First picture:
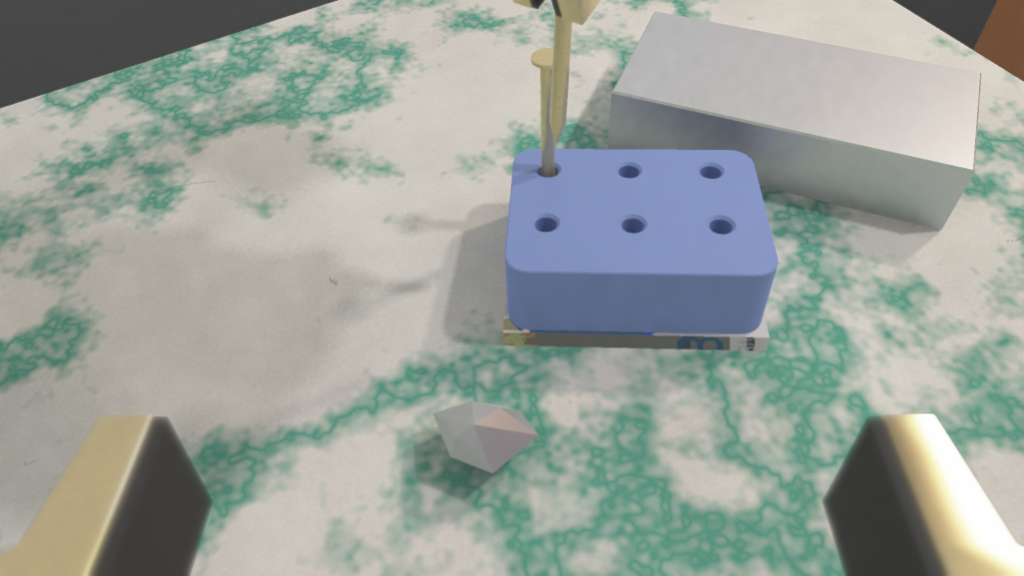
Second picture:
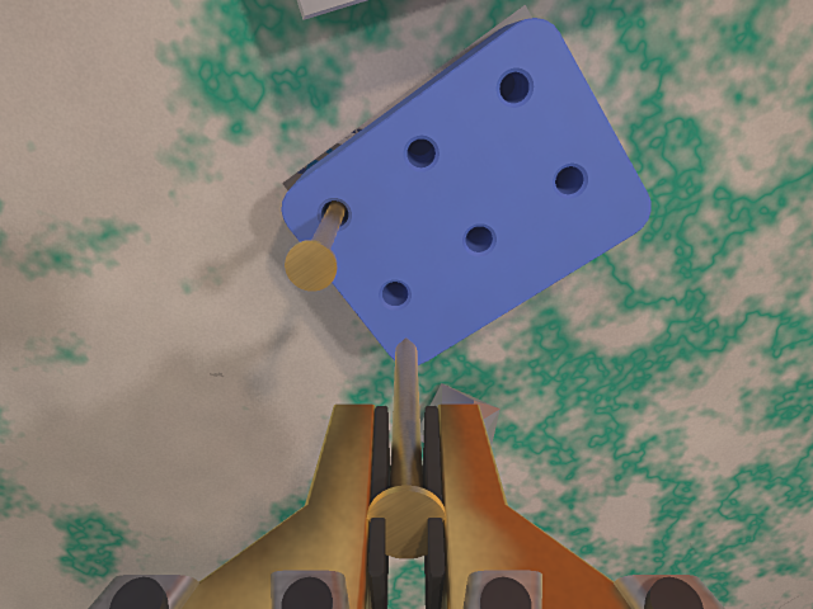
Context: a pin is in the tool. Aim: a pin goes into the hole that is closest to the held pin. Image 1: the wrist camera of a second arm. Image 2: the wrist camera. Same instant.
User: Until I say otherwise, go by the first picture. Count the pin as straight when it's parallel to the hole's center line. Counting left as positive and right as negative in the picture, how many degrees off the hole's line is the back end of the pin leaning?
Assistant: -2.5°
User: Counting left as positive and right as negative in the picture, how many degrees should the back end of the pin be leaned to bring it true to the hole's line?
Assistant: 2.5°
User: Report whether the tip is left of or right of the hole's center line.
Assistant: right
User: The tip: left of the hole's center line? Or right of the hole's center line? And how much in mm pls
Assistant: right, 2.7 mm
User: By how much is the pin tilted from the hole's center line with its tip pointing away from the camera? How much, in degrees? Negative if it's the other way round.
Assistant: -3.3
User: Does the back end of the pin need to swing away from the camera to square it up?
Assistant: No
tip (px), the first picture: (556, 142)
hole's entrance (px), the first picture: (545, 222)
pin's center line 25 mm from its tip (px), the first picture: (562, 42)
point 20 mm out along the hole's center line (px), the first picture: (545, 160)
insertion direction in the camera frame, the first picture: [0.03, 0.69, 0.72]
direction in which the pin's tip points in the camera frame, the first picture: [-0.01, 0.73, 0.68]
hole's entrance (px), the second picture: (395, 295)
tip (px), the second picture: (406, 339)
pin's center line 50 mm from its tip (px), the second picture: (406, 507)
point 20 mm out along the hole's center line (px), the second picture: (393, 332)
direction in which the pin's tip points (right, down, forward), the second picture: [0.00, -0.31, 0.95]
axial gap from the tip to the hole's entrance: 25.6 mm
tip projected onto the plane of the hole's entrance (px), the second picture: (406, 290)
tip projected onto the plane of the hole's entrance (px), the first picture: (556, 223)
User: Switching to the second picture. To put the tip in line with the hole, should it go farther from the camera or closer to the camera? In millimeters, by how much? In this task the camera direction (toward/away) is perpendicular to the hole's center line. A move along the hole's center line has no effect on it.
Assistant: farther, 1.2 mm
